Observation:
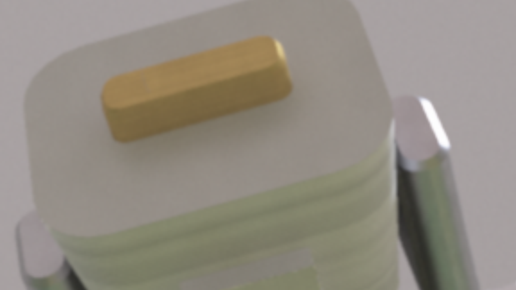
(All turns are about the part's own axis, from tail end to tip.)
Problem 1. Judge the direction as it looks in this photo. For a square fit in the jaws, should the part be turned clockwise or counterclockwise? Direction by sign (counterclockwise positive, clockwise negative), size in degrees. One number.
2
